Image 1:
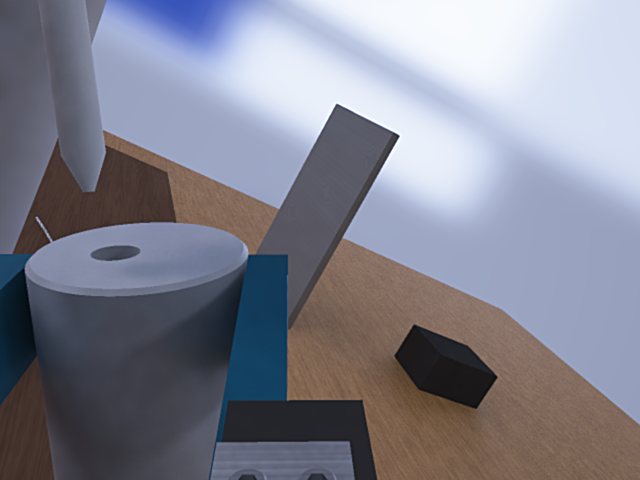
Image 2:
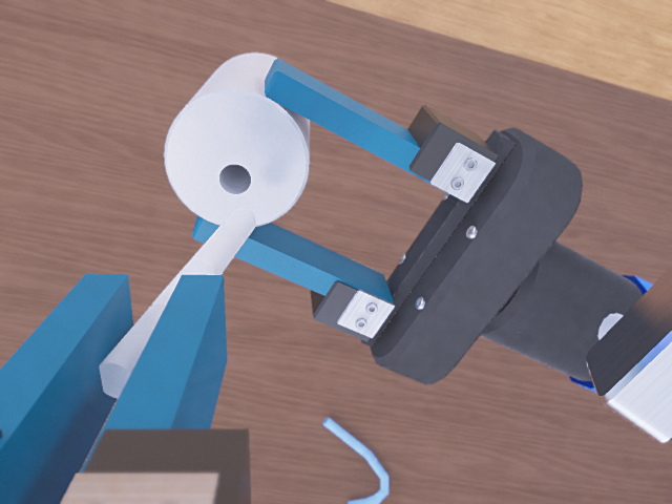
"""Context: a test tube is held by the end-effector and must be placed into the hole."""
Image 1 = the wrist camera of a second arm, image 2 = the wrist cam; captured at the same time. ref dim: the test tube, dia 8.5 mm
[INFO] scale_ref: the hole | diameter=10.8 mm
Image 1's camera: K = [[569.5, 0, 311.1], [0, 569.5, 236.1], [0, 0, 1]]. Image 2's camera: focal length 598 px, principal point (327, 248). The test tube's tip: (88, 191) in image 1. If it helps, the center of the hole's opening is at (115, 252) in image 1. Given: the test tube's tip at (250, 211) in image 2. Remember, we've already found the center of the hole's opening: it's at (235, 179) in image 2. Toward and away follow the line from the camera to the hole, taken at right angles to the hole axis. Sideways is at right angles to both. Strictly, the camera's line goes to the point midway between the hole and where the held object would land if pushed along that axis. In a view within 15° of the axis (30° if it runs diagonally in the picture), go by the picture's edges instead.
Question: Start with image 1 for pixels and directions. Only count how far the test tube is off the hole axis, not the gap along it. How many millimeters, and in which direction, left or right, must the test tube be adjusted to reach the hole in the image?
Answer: 4.2 mm, right
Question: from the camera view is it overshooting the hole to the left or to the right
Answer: to the left
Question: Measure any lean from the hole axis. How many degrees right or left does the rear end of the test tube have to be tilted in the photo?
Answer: 2° right.
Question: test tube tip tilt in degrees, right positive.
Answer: 2
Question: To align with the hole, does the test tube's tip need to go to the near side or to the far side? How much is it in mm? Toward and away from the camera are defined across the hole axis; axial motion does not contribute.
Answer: 7.2 mm to the far side
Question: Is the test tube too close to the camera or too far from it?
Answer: Too close
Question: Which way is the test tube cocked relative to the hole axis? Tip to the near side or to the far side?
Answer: near side
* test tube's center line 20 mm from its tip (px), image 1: (74, 91)
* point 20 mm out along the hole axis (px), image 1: (107, 164)
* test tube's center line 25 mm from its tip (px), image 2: (223, 245)
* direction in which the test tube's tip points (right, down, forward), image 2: [0.19, -0.43, 0.88]
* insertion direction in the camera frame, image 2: [-0.02, -0.44, 0.90]
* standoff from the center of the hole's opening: 15.9 mm
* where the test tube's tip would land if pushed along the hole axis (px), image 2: (254, 194)
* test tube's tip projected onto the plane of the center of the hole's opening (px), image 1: (96, 265)
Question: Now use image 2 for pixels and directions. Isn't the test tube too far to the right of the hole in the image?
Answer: Yes
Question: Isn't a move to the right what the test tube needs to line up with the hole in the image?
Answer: No
